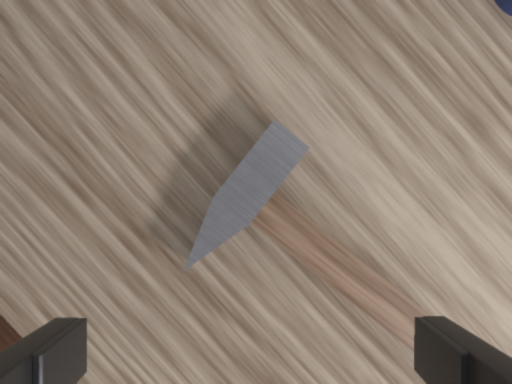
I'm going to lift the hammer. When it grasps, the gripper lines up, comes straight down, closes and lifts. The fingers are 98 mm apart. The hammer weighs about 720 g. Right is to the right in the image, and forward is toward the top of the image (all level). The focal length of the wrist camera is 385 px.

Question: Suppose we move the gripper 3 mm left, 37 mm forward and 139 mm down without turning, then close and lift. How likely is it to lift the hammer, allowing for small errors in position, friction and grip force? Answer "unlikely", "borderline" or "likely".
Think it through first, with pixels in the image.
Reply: Open fingertips: (171, 201) and (320, 201)
Their height above the table: 33 mm
Way in: clear.
Between the pads: nothing. They close 3 mm short of it.
Answer: unlikely
